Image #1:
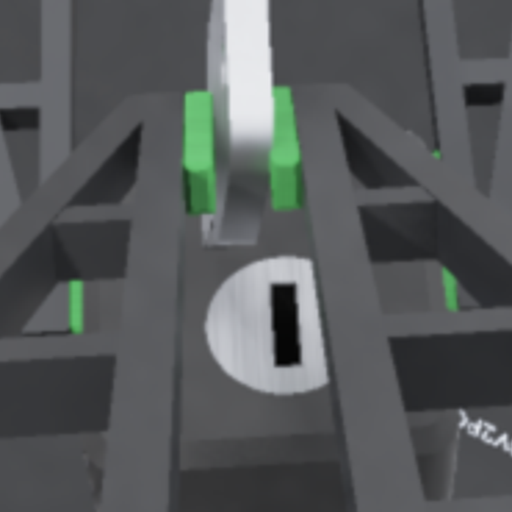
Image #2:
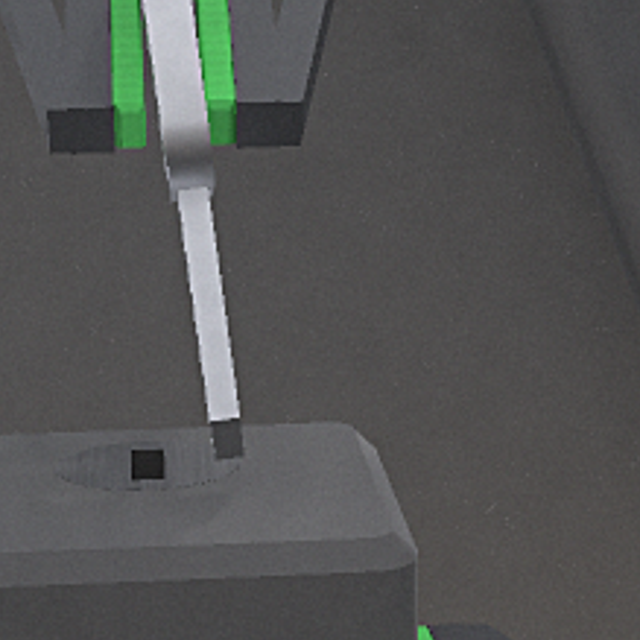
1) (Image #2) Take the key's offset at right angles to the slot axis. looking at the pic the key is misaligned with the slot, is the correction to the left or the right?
to the left
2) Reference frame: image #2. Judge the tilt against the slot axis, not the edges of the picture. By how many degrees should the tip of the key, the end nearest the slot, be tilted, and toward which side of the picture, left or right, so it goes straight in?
6° to the left
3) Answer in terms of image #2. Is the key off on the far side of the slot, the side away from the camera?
No
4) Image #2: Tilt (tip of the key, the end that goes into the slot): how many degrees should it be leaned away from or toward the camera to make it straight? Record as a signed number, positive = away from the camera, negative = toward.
12°
